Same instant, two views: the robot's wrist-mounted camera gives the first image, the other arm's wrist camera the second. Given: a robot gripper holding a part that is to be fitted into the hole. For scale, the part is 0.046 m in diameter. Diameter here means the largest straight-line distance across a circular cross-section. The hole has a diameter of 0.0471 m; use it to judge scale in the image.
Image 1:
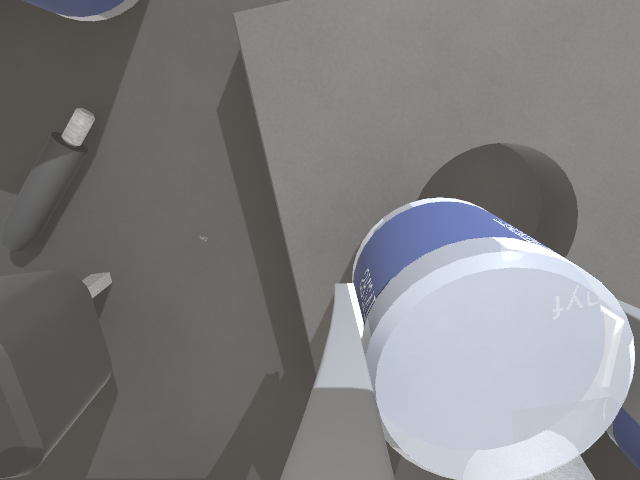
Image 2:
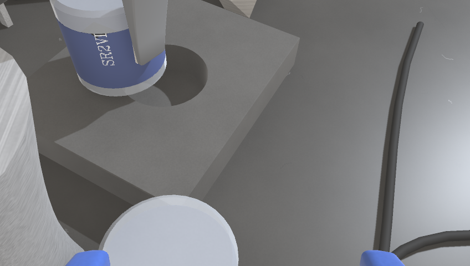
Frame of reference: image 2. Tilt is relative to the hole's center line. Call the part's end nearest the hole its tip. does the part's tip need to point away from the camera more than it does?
yes
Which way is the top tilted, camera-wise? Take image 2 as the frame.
Away from the camera.
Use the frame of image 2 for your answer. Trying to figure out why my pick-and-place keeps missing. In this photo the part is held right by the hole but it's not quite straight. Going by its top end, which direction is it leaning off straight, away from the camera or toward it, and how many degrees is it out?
Away from the camera, 2°
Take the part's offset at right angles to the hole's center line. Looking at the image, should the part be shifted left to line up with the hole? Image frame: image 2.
No
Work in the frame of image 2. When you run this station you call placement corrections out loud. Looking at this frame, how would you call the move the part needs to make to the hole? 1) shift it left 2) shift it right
2
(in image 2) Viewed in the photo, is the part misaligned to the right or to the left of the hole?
Left
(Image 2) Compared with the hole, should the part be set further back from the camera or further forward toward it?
Further forward
